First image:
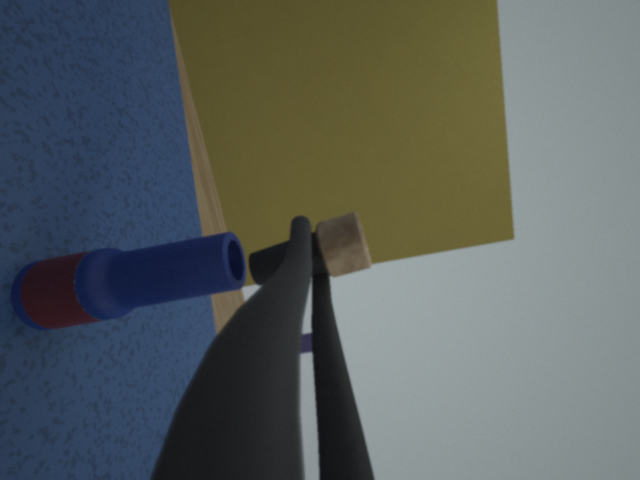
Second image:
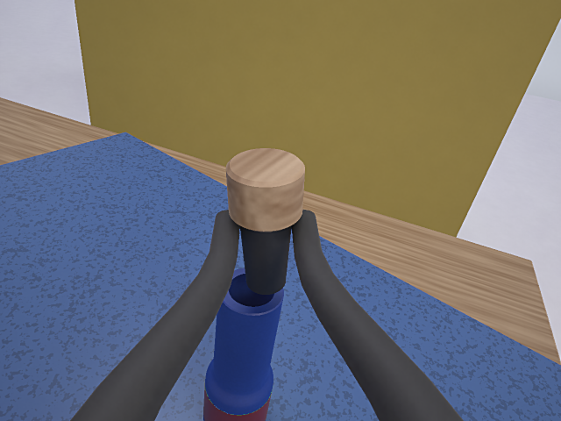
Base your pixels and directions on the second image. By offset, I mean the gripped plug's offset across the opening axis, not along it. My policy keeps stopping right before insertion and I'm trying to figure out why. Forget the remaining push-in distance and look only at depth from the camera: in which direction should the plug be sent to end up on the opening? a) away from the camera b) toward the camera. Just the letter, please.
a
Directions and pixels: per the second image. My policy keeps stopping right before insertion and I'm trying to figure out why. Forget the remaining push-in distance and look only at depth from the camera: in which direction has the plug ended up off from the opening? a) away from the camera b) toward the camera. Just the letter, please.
b
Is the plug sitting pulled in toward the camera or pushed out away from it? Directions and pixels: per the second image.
Pulled in toward the camera, 2 mm.
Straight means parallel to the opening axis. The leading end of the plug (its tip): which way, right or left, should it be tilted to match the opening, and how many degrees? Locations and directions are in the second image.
Left, 7°
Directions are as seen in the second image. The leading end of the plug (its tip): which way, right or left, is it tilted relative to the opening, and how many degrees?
Right, 7°
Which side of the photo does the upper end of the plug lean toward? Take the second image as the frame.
The left.
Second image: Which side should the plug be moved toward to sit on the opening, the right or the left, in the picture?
left
